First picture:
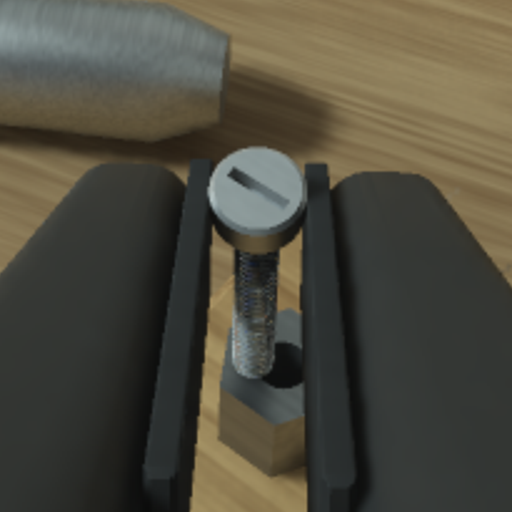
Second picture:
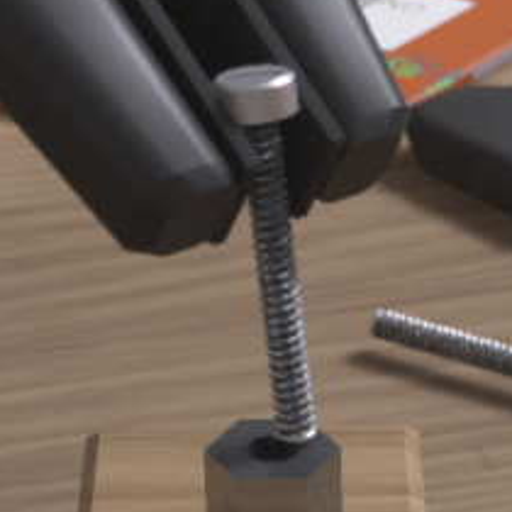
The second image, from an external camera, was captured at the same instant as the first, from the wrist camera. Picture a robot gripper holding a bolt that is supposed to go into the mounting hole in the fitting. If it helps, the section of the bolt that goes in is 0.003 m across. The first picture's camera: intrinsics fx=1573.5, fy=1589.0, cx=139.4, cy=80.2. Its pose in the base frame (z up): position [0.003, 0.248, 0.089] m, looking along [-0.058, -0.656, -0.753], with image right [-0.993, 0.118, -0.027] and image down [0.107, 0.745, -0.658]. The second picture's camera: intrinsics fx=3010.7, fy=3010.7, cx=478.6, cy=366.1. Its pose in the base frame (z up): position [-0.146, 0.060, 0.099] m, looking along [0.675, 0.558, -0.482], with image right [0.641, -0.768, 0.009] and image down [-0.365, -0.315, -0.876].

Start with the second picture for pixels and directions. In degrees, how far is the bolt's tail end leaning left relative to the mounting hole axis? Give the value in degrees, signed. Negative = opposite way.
+5
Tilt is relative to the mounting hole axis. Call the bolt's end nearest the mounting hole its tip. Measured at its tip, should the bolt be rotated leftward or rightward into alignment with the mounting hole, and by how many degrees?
Leftward, 5°
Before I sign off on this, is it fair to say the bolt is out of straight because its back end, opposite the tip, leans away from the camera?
Yes
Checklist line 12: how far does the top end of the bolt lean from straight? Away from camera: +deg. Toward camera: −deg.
9°
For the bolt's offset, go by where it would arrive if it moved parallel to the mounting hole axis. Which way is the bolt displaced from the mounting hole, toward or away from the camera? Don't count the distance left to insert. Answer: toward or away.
away
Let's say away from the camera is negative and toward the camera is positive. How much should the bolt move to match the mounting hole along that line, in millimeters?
+1.2 mm
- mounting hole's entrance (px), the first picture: (282, 365)
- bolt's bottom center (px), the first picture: (253, 360)
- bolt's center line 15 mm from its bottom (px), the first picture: (255, 273)
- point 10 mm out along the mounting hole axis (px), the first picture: (288, 286)
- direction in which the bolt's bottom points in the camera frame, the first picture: [0.05, 0.52, 0.85]
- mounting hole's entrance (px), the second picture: (272, 448)
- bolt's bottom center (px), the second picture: (297, 435)
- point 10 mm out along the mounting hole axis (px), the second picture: (269, 325)
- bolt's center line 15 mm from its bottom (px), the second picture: (272, 237)
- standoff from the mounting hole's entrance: 0.4 mm
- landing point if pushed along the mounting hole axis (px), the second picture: (297, 439)
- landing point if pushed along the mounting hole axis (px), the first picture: (253, 362)
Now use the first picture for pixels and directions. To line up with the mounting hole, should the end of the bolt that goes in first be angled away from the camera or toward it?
toward
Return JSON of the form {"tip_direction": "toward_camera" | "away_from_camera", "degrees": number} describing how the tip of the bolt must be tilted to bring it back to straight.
{"tip_direction": "toward_camera", "degrees": 10}
